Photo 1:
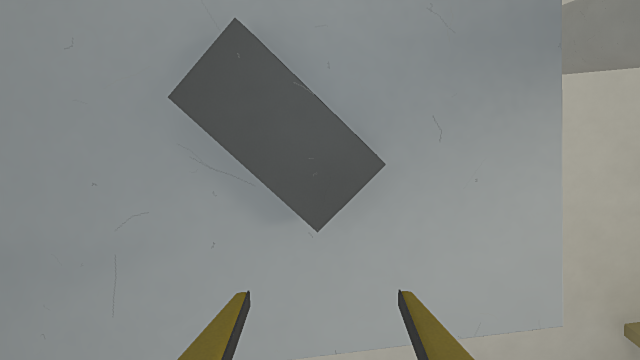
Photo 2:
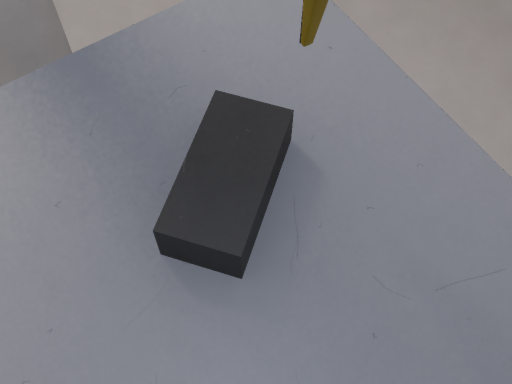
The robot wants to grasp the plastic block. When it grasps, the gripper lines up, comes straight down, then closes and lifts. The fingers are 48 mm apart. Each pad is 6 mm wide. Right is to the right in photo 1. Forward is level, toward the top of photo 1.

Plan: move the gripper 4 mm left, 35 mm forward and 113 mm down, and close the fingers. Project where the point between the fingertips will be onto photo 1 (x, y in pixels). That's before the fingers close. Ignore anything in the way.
(316, 146)

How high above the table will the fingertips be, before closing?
9 mm

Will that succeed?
No
